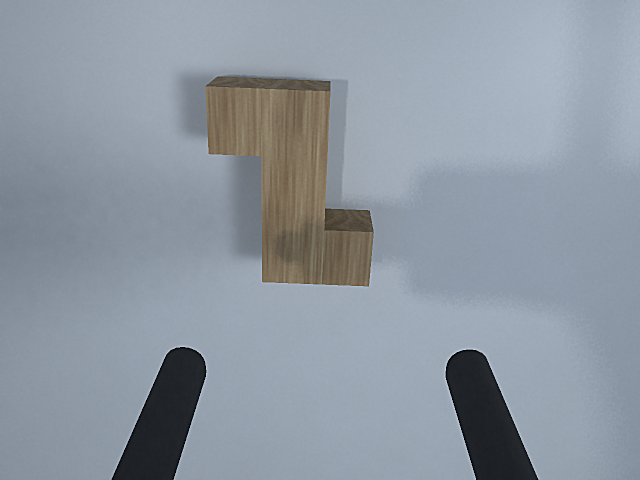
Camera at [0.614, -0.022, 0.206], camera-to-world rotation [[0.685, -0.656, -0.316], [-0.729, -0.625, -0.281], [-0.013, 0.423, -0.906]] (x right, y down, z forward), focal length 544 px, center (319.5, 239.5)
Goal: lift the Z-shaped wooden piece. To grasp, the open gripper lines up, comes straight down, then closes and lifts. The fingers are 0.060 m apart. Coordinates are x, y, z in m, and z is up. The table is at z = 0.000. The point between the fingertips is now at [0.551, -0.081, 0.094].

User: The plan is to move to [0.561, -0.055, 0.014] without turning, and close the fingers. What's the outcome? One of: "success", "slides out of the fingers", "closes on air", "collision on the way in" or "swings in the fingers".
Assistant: success

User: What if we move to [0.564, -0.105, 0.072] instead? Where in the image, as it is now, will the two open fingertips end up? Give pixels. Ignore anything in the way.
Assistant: [312, 337] and [516, 339]

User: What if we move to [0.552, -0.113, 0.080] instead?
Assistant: [304, 392] and [509, 394]

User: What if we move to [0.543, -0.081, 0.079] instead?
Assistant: [201, 346] and [413, 348]

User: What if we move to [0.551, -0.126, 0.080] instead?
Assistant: [334, 416] and [534, 418]

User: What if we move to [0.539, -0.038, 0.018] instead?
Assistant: [135, 185] and [300, 186]

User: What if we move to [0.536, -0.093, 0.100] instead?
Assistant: [204, 436] and [437, 439]

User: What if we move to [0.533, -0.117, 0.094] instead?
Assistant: [267, 472] and [479, 474]

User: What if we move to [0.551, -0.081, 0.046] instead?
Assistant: [236, 272] and [416, 273]
